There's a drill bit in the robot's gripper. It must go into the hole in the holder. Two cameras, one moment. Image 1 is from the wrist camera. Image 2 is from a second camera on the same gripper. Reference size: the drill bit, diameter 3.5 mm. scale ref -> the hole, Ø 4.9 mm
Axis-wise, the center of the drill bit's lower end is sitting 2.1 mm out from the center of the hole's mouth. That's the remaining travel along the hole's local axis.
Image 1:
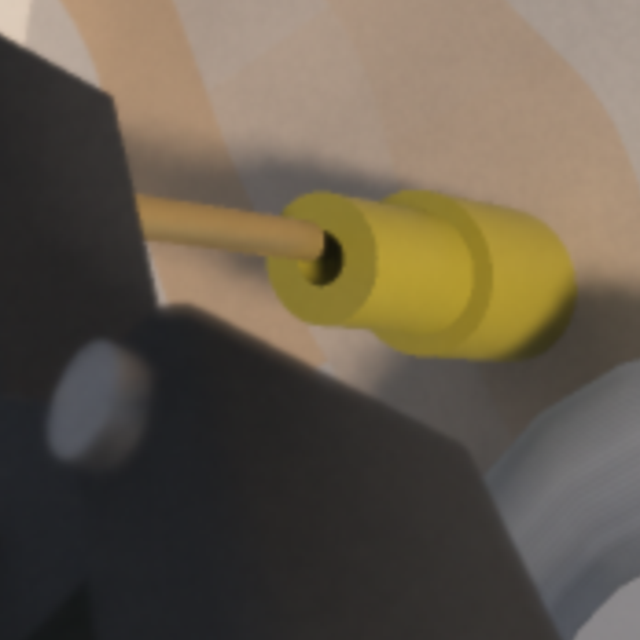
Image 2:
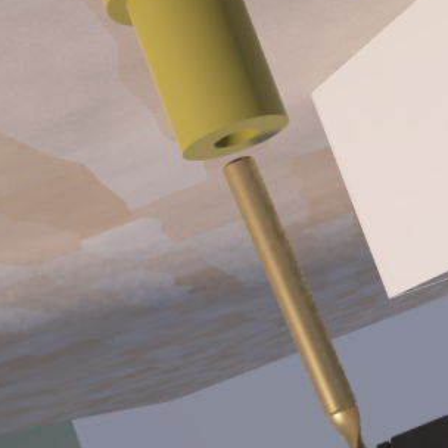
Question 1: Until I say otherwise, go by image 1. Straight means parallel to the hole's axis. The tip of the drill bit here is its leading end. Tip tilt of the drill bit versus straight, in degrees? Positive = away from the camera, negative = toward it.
-2°
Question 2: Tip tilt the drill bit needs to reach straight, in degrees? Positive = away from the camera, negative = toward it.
+2°
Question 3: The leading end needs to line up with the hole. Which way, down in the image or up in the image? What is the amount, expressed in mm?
1 mm down
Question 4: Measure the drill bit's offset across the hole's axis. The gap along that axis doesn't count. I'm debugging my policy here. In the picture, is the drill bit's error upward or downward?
Upward
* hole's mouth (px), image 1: (320, 258)
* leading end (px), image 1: (310, 241)
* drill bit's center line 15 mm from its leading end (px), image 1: (200, 225)
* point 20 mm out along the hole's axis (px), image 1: (180, 239)
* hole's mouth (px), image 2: (236, 138)
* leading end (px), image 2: (237, 161)
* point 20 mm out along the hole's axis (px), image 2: (304, 317)
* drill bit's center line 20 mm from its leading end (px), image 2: (311, 337)
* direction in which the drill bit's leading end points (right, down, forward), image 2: [-0.39, -0.92, 0.04]
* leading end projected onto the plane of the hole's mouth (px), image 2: (230, 143)
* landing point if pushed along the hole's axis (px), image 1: (323, 243)
